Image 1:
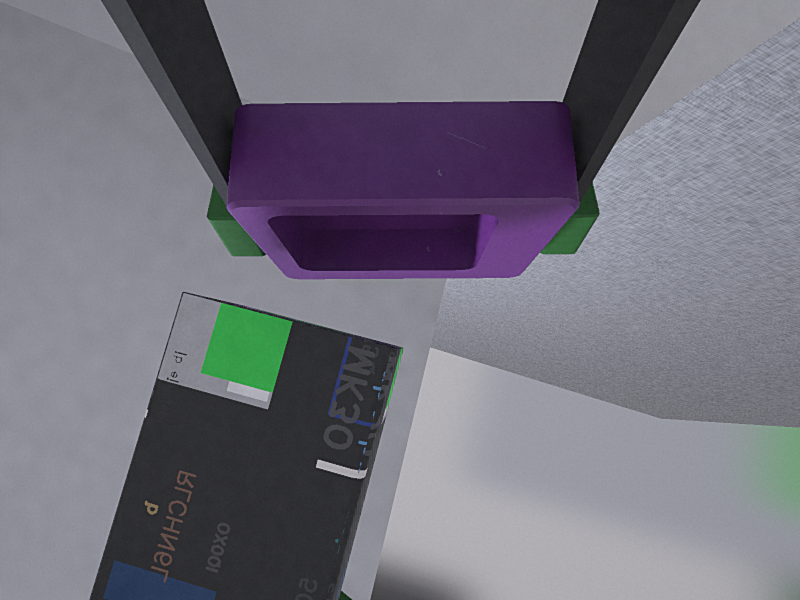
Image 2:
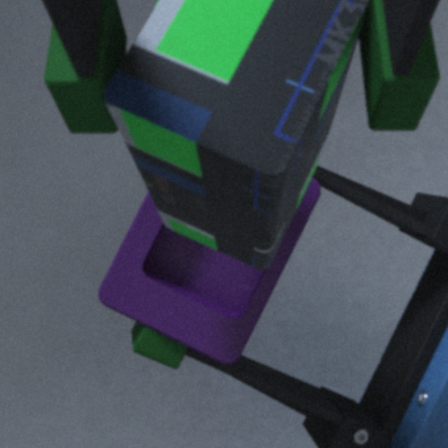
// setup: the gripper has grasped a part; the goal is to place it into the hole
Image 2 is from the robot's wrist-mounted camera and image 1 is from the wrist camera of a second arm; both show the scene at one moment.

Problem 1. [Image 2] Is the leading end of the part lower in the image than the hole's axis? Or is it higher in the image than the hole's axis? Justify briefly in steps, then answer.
Leading end at (245, 184), hole at (221, 233)
Gap along the axis ≈ 17.7 mm
Pushed straight in, it lands at (245, 185)
Its miss has a component of 47.9 px up in the image
Scale that way ≈ 3.08 px/mm
Offset = 47.9 / 3.08 = 15.6 mm
Answer: Higher
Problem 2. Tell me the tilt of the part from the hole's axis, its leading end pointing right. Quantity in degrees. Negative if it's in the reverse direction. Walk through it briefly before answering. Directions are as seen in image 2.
Leading end at (245, 184)
50 mm back along its center line: (244, 109)
If it were straight, that would be at (246, 176)
The difference has a component of 2.0 px left
At about 4.58 px/mm, that's 2.0 / 4.58 = 0.4 mm
Its tail end leans asin(0.4 / 50) = 0° that way
Answer: 0
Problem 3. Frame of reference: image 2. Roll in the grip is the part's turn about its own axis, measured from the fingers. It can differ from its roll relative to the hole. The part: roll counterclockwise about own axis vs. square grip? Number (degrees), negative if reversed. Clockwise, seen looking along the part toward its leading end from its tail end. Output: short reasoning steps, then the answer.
Across its leading end, its midline runs from (194, 161) to (297, 207)
Square in the fingers, that would run from (187, 184) to (302, 183)
So it's rolled about 26° clockwise
Answer: -26
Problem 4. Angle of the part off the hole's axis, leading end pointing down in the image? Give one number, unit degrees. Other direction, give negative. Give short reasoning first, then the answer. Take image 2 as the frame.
Leading end at (245, 184)
50 mm back along its center line: (244, 109)
If it were straight, that would be at (246, 176)
The difference has a component of 67.1 px up in the image
At about 4.57 px/mm, that's 67.1 / 4.57 = 14.7 mm
Its tail end leans asin(14.7 / 50) = 17° that way, so its leading end points down in the image
Answer: 17
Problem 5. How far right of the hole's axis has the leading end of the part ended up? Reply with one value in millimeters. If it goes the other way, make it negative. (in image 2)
7.7
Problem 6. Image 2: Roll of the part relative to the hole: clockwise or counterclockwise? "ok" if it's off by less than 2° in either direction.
ok
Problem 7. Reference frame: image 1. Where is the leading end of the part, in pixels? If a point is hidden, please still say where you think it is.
(307, 323)
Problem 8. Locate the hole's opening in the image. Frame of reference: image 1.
(385, 247)
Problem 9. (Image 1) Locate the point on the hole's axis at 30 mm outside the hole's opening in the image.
(385, 378)
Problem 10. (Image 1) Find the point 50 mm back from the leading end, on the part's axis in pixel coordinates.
(244, 549)
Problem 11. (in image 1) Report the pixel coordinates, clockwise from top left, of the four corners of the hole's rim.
(262, 215), (502, 214), (474, 270), (302, 271)
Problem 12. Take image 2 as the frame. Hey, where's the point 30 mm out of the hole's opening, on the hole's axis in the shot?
(217, 238)
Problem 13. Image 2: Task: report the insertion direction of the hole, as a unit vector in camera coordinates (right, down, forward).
[-0.03, 0.01, 1.00]
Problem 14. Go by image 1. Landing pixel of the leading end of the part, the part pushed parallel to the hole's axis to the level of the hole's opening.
(310, 248)
